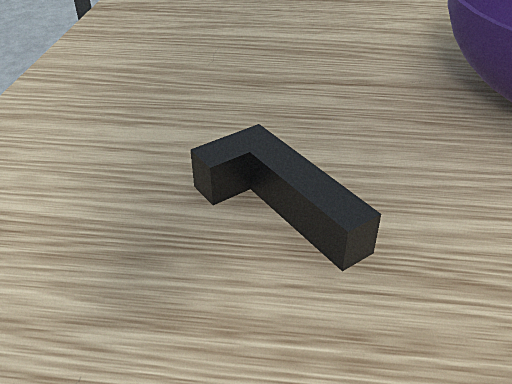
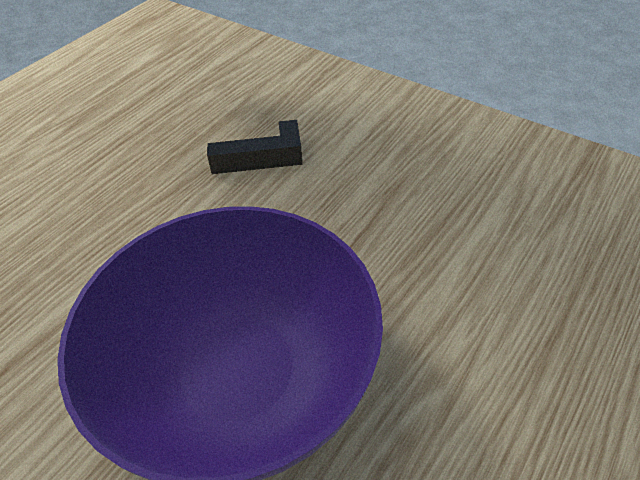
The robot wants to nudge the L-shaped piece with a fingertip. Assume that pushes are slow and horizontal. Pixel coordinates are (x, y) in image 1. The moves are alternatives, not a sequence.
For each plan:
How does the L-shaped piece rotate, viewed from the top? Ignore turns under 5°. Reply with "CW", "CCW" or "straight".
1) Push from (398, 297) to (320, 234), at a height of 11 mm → straight
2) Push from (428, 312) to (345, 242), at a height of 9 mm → straight
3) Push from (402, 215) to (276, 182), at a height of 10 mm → CW
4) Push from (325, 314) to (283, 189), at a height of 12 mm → CCW
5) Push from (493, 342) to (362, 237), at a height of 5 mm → straight
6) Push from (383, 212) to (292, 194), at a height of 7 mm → CW
